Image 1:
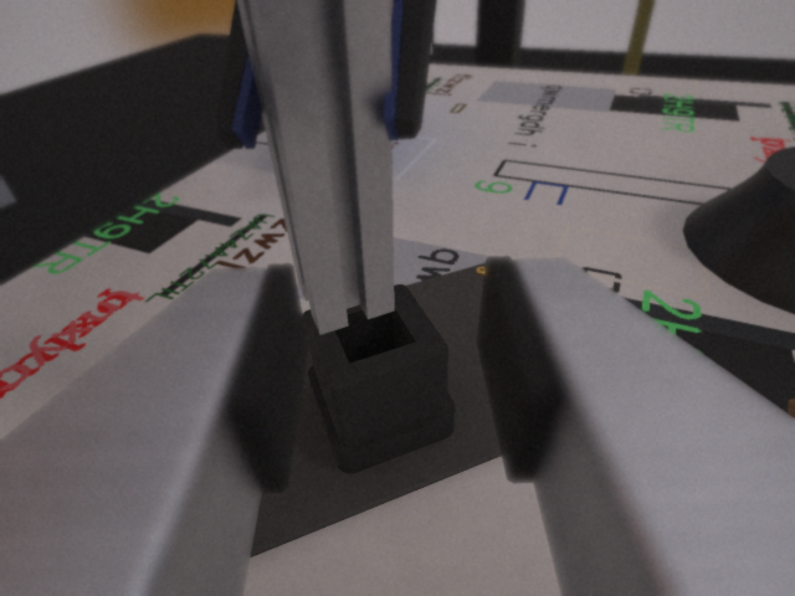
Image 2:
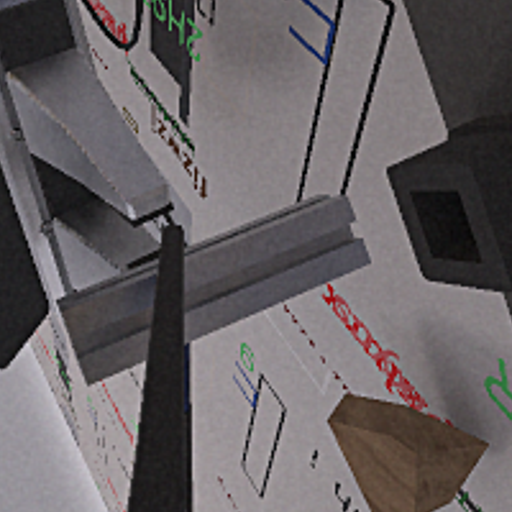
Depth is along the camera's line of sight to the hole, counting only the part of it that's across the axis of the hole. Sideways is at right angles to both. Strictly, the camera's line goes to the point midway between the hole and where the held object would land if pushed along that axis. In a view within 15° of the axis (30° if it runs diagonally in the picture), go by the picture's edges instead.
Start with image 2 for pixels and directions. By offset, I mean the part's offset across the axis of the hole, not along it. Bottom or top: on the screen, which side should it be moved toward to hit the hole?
bottom
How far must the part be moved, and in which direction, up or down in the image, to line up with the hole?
9.0 mm down
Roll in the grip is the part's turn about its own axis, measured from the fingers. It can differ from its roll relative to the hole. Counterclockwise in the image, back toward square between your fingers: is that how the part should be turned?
No
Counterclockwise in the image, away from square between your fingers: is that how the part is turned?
Yes
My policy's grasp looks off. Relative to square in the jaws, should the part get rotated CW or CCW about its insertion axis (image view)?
CW
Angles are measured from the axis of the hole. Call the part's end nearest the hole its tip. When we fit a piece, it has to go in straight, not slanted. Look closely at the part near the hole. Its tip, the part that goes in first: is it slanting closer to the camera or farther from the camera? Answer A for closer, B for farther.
A
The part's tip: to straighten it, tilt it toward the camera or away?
Away, by 7.6°.
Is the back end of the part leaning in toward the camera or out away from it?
away
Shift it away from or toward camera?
Toward
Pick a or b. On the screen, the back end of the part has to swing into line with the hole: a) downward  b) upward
a
